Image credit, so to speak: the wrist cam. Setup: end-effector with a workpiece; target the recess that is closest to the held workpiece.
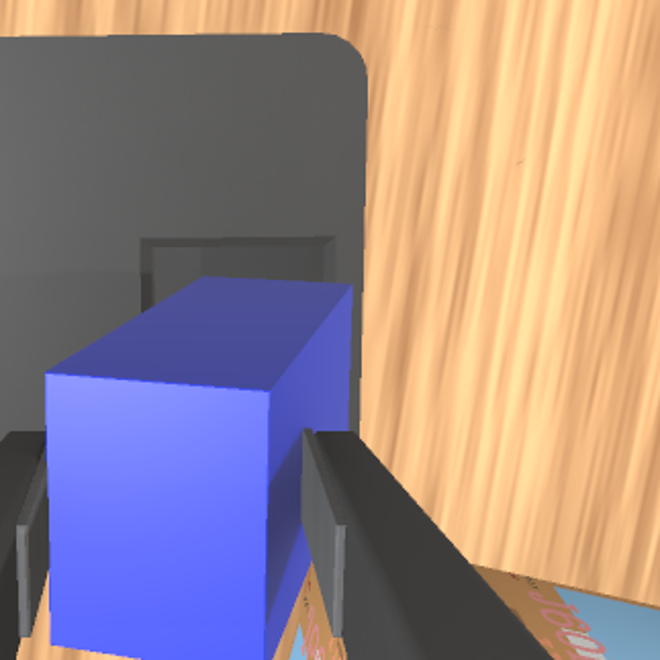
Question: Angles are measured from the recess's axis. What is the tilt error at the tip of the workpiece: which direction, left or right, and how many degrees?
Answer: Right, 16°

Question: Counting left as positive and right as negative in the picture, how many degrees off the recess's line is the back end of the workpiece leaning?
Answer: 16°

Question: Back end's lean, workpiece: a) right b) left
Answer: b

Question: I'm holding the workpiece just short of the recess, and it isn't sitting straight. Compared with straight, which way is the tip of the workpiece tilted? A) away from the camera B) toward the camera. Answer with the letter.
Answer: A

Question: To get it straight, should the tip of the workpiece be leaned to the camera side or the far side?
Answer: Lean it 6° to the camera side.

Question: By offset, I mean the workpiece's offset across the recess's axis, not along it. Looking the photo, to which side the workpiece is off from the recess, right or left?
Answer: Right

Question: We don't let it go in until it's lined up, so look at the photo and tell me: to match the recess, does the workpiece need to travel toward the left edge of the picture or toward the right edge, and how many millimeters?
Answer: Toward the left edge, 5.2 mm

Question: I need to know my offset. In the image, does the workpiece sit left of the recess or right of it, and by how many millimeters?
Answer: Right of it, 5.2 mm
